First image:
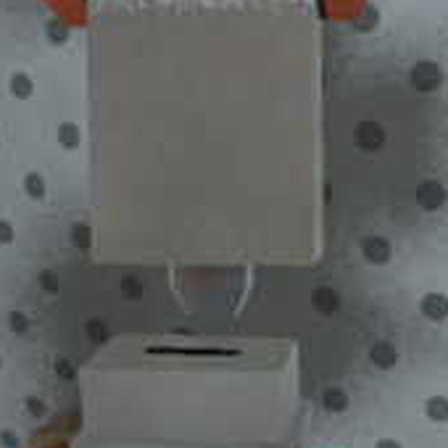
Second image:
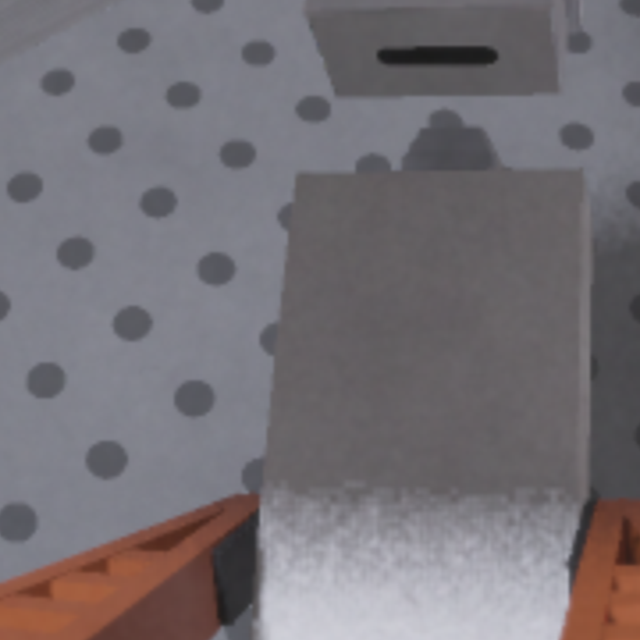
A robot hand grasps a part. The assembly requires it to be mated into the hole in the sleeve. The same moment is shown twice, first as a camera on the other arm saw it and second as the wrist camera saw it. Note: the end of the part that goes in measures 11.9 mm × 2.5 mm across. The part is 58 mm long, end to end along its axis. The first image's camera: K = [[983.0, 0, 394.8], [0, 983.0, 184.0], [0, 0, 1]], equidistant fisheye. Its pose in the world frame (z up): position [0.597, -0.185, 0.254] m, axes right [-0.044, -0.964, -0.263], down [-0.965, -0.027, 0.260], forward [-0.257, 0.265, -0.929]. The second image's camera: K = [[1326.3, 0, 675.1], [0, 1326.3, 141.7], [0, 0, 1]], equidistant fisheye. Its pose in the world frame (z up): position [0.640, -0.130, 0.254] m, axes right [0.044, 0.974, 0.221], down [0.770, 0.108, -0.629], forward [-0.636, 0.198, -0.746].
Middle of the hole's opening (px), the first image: [191, 351]
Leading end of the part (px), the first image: [211, 316]
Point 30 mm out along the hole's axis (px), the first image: [182, 113]
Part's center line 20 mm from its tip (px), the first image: [208, 170]
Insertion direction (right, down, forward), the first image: [0.00, 0.99, 0.12]
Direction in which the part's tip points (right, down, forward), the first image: [0.01, 1.00, 0.07]
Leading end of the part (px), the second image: [451, 130]
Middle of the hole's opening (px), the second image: [437, 56]
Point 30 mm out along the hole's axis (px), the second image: [411, 328]
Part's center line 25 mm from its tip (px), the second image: [437, 347]
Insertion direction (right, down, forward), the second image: [-0.01, -0.85, 0.52]
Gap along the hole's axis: 1.6 mm
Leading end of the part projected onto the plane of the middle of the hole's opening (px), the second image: [453, 117]
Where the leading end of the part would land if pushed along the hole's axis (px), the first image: [212, 327]
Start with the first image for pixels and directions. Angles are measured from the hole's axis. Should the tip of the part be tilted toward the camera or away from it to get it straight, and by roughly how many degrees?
Away from the camera, 3°
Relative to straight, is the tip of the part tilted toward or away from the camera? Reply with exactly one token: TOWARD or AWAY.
TOWARD
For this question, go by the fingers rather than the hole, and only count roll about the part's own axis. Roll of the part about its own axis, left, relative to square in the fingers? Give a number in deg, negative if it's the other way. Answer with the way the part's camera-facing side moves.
0
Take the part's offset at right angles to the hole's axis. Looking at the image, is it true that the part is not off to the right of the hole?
No
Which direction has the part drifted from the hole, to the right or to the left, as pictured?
It has drifted to the right.
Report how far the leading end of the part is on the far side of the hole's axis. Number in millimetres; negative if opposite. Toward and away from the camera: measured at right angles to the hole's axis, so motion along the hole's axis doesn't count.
+11.4
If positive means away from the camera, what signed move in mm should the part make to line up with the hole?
-11.4 mm
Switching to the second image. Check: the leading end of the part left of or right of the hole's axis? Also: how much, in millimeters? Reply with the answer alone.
2.3 mm right
